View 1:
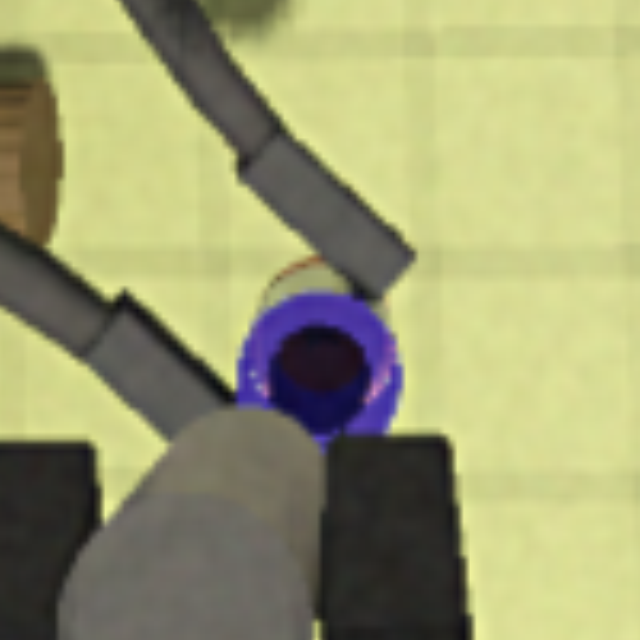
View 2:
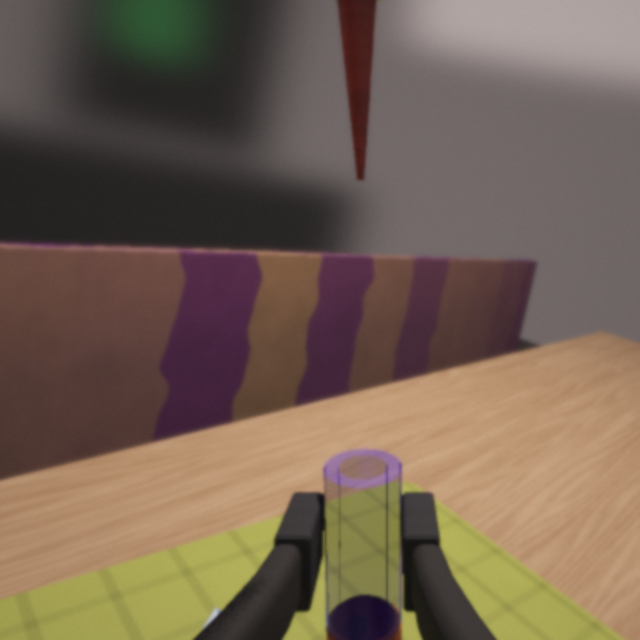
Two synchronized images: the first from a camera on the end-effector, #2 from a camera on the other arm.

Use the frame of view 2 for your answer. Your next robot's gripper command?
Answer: Tilt the held pipette's back end 2° away from the camera, pivoting on its leading end. Move the held pipette 4.0 mm away from the camera. Then push it straight in.
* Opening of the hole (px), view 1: (319,379)
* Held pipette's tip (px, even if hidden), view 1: (272,444)
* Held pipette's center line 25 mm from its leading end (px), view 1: (253,483)
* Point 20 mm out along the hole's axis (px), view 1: (316,404)
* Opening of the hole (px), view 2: (362,466)
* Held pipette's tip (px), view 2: (360,180)
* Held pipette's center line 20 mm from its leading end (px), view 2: (358,81)
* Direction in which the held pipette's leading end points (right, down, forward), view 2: [0.01, 0.99, 0.15]
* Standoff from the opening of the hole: 65.3 mm
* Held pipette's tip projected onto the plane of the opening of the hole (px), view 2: (362,475)
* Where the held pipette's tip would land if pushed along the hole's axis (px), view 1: (290,355)
